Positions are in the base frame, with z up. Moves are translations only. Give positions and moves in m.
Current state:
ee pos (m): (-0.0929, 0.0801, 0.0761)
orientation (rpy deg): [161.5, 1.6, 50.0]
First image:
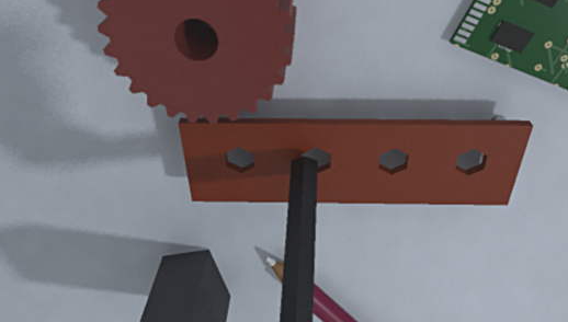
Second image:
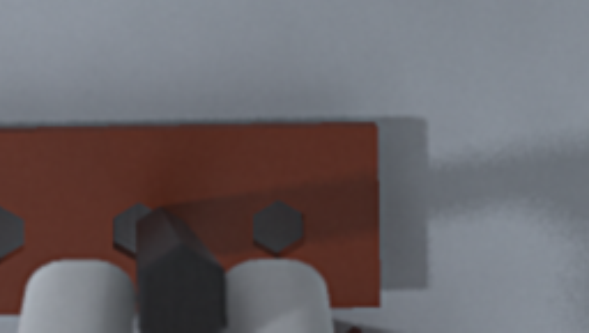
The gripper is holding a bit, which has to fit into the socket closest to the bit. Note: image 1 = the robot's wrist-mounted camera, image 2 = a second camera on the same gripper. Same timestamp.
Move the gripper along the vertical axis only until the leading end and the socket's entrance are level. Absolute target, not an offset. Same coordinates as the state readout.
(-0.0929, 0.0801, 0.0746)
